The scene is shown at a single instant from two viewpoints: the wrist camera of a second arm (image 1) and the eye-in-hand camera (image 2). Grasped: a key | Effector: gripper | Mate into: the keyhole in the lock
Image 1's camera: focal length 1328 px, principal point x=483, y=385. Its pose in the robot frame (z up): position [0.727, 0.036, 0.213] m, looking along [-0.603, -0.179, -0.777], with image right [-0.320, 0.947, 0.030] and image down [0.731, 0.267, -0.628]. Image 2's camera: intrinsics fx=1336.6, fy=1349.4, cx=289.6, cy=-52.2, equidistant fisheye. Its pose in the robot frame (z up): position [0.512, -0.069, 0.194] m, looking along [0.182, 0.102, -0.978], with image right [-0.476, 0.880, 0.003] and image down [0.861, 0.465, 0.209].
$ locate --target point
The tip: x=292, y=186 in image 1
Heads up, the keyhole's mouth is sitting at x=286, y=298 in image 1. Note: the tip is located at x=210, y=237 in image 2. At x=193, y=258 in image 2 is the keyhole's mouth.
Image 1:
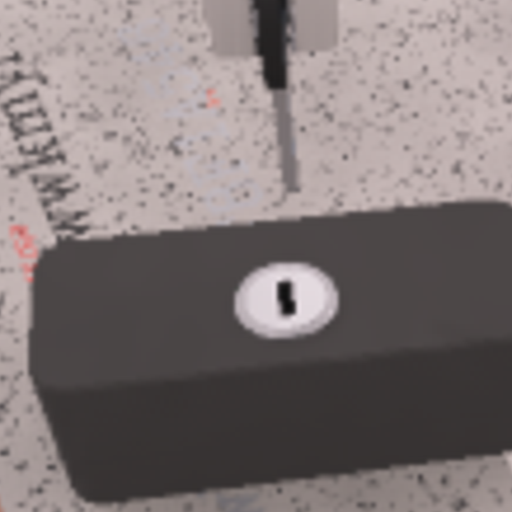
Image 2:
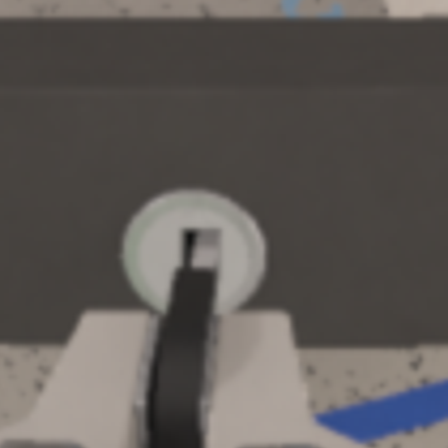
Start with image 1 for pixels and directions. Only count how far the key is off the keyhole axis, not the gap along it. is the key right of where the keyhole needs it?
yes
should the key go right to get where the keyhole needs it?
no
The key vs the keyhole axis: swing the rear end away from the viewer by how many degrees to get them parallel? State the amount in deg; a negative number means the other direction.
0
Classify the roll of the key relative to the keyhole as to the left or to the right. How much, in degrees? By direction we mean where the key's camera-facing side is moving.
3° left
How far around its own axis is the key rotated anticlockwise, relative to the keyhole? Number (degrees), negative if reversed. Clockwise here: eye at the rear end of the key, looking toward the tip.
-3
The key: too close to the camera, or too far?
Too far
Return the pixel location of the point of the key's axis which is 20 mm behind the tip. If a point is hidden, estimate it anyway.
x=281, y=95
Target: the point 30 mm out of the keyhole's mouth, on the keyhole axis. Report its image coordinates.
x=270, y=172
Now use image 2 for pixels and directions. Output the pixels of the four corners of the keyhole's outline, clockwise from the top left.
x=180, y=227, x=203, y=227, x=205, y=289, x=183, y=289
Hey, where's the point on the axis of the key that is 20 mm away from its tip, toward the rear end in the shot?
x=199, y=319
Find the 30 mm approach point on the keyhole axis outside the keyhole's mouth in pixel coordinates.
x=175, y=375
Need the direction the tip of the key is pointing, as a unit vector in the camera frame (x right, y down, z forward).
[0.00, -0.21, 0.98]
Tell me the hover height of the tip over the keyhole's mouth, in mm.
16.8
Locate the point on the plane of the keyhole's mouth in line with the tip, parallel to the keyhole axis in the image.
x=217, y=182
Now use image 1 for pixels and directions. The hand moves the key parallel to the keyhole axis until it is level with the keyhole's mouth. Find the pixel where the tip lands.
x=299, y=254
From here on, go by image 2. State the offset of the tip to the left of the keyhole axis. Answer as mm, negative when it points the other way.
-1.7
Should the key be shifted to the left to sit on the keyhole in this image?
Yes
